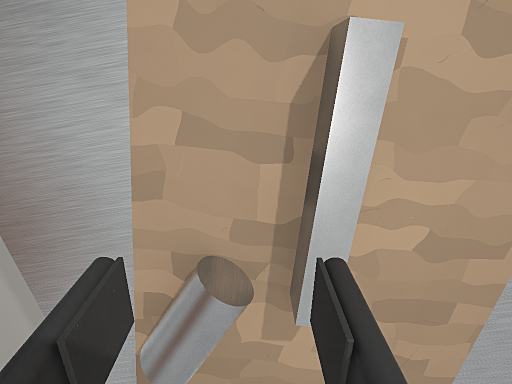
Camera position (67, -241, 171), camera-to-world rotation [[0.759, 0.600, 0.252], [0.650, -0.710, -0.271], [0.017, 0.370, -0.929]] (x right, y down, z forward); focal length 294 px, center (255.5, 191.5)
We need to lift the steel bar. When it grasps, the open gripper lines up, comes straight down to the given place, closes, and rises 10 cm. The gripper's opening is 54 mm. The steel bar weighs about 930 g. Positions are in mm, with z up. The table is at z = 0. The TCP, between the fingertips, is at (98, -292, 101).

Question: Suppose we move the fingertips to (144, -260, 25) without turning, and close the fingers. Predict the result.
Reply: It's held firmly, and lifts cleanly.

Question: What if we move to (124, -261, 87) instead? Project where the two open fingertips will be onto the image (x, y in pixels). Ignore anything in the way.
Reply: (263, 243) and (424, 244)

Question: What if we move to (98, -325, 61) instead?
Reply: (123, 276) and (244, 276)
